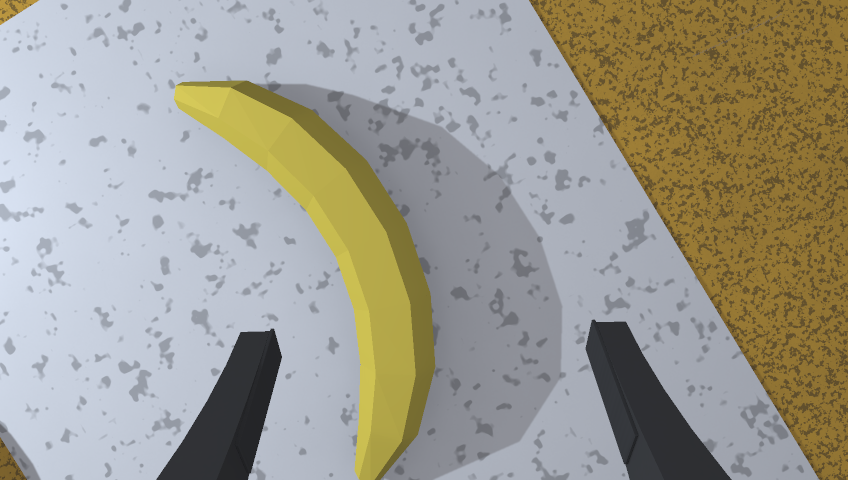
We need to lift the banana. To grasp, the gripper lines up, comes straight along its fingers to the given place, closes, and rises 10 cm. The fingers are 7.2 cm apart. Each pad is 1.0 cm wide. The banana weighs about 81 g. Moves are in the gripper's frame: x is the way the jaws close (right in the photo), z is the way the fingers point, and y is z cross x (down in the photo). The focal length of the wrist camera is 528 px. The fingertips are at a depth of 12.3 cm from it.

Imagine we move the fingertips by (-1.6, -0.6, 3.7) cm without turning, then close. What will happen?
The fingers miss it, and close on air.

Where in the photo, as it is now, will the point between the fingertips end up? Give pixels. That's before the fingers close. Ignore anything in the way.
(372, 229)
